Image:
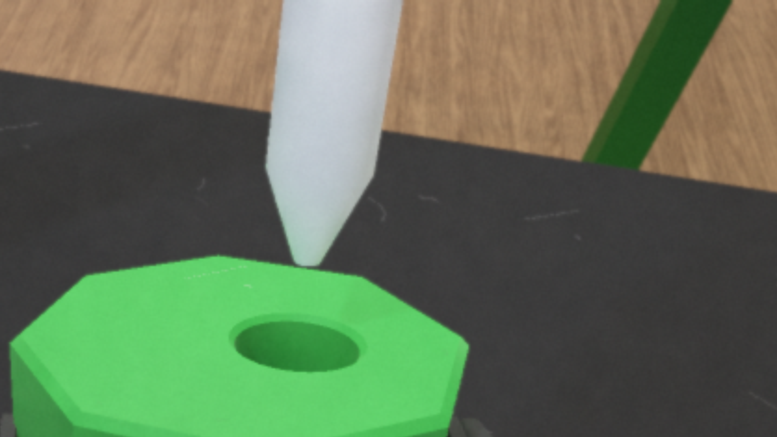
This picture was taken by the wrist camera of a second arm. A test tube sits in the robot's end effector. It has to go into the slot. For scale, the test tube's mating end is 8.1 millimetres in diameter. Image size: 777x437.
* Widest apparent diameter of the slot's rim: 126 px
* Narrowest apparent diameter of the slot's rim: 53 px

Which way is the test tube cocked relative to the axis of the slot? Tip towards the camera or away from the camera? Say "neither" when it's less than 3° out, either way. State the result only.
neither
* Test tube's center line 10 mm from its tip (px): (324, 132)
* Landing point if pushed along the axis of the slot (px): (293, 357)

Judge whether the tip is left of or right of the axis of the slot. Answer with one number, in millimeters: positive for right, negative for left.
0

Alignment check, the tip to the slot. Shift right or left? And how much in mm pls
0 mm
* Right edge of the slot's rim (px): (360, 347)
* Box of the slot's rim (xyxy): [234, 315, 360, 369]
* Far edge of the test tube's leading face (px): (307, 257)
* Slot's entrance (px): (297, 341)
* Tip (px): (307, 261)

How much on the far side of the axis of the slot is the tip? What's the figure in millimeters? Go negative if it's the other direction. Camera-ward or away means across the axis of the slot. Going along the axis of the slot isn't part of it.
-3

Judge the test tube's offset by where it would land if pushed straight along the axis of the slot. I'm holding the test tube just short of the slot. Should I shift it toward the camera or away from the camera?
I should shift it away from the camera.
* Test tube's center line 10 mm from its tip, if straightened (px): (324, 132)
